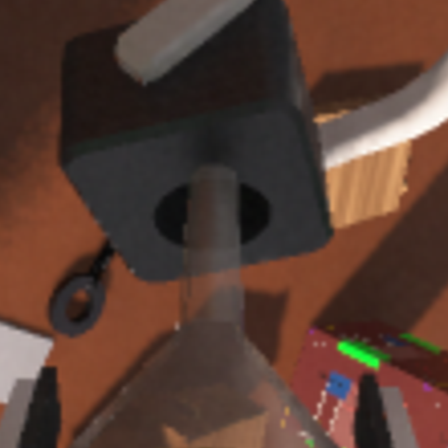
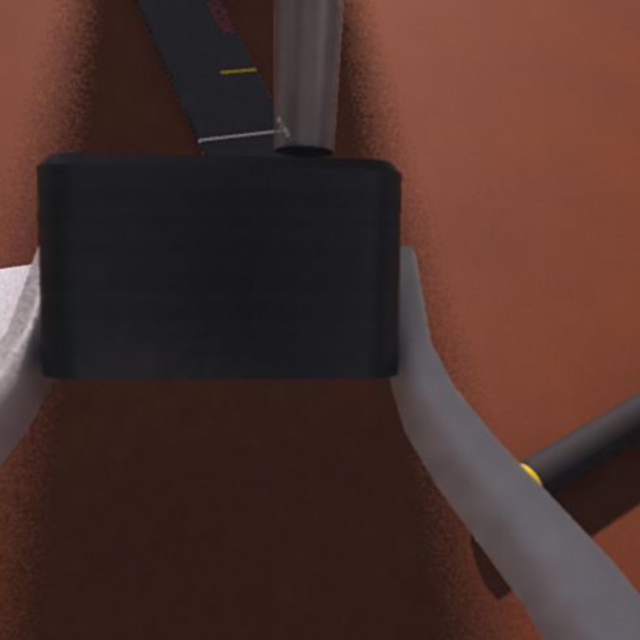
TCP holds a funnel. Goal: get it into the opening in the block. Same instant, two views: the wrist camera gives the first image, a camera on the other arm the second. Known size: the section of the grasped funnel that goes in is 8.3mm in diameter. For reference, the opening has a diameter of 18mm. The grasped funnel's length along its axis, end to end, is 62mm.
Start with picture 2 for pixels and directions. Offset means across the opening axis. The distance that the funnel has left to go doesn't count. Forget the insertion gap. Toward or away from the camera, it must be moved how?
Away from the camera
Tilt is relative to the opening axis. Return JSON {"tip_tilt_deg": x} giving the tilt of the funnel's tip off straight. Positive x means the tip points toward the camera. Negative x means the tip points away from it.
{"tip_tilt_deg": 4}
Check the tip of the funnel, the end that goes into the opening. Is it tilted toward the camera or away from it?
Toward the camera
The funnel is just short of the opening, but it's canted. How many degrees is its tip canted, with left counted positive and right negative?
+2°
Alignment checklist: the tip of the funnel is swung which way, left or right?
left
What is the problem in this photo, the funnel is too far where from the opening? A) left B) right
B
